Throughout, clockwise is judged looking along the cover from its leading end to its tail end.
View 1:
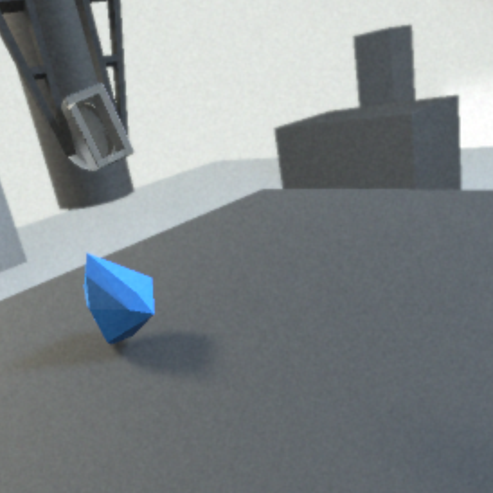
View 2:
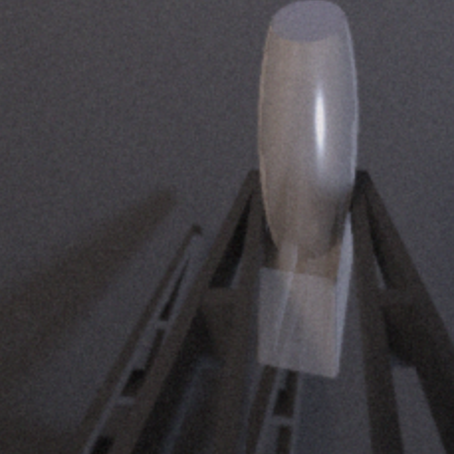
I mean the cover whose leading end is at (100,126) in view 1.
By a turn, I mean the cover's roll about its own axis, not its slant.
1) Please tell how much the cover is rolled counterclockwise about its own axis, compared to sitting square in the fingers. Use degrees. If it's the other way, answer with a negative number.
10.6

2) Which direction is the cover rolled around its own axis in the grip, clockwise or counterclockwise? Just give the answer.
Counterclockwise
